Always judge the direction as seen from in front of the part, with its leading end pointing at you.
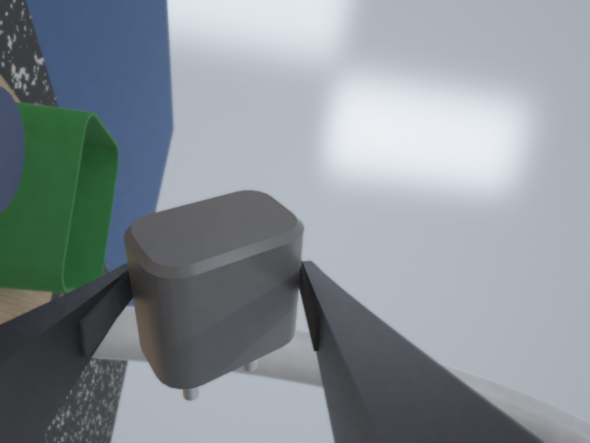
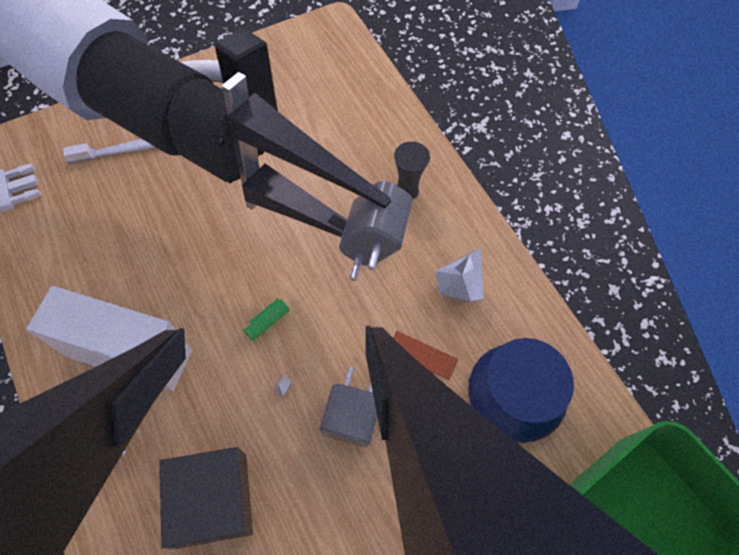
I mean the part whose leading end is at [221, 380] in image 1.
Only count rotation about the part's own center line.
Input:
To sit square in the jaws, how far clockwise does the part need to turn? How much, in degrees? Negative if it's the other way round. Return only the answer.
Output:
-32

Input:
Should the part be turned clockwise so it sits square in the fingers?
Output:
No
